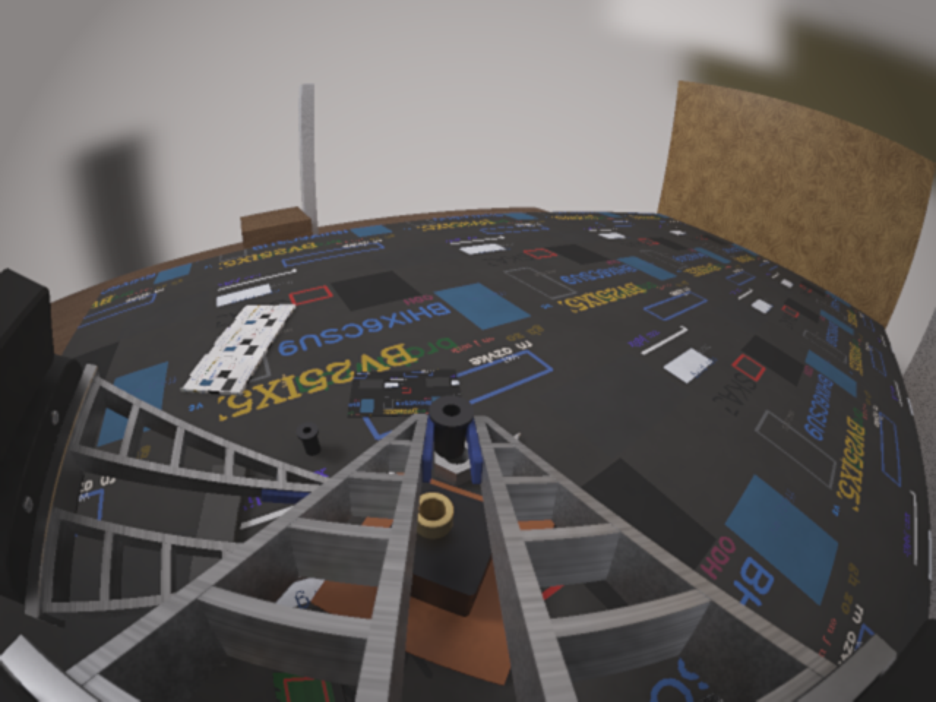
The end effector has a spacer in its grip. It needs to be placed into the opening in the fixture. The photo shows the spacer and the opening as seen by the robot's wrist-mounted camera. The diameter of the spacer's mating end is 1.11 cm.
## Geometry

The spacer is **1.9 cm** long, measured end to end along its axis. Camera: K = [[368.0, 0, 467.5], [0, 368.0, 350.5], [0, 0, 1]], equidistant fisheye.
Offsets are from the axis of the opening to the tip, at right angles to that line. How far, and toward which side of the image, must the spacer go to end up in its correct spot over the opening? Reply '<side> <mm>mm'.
left 6.0mm

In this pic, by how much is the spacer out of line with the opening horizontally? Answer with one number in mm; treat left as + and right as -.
-6.0 mm

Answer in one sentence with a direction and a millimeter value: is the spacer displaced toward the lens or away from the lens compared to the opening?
It is displaced 5.7 mm away from the lens.

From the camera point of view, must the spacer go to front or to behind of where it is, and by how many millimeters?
To front, 5.7 mm
